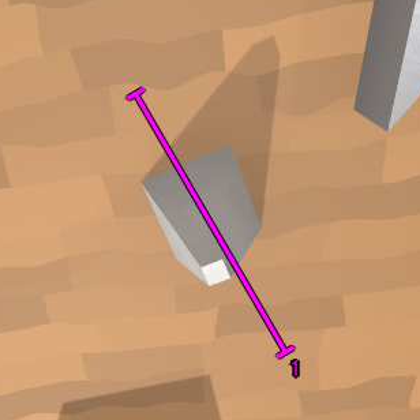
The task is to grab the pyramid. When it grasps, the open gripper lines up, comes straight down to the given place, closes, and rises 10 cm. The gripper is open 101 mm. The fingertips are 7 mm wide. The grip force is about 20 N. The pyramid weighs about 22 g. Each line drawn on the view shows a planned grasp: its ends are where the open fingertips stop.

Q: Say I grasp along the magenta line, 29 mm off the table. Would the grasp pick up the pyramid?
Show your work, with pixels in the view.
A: Open fingertips: [135, 93] and [285, 352]
Way in: clear.
The fingers overlap it by 24 mm from their tips.
Width at the pads: 18 mm
Once gripped, the pads press on it about 15° from head-on.
Weight: about 22 g
Center of mass: [205, 221], 3 mm horizontally from the middle of where it's gripped
The pads can hold that.
Answer: Yes.
